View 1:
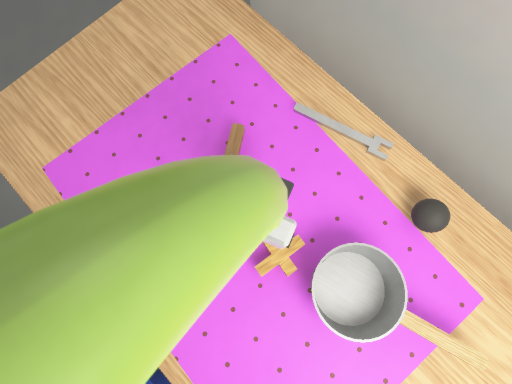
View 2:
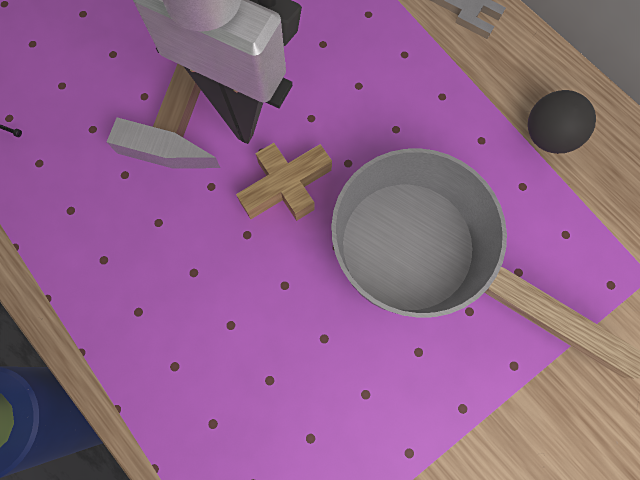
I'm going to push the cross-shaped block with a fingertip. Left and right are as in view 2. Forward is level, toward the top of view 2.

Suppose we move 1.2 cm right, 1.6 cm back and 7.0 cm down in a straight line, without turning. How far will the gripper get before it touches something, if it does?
About 2.1 cm
